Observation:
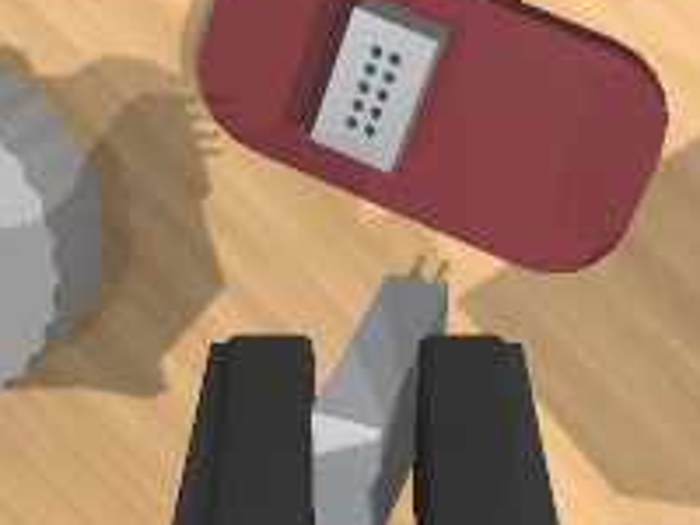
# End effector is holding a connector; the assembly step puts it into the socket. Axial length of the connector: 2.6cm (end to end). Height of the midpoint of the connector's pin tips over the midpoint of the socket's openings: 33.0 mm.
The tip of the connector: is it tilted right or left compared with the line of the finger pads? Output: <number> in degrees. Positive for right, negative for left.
19
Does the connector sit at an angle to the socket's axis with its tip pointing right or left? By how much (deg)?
Right, 3°
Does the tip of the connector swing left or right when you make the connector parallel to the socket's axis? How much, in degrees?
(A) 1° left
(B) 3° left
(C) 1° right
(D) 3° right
B
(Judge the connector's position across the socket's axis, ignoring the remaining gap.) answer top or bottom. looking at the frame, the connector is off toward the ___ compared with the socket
bottom
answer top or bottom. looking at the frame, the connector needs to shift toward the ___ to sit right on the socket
top
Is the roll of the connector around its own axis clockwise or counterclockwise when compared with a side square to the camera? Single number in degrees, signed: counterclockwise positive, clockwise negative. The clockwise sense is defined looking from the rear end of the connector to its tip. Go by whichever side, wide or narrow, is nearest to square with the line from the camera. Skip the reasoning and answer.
18
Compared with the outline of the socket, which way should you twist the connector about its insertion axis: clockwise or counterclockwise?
Twist it clockwise.
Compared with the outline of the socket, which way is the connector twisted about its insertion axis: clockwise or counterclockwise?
It's twisted counterclockwise.
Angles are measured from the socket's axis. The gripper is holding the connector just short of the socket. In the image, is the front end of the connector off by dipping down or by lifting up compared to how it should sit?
up
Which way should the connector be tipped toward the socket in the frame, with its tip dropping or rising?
dropping
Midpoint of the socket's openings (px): (372, 91)
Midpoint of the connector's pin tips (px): (432, 301)
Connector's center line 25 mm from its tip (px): (348, 473)
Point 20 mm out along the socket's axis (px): (322, 144)
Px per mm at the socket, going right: 7.7
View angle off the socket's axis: 24°
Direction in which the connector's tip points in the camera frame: [0.32, -0.46, 0.83]
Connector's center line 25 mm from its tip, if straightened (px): (363, 434)
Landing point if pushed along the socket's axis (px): (494, 184)
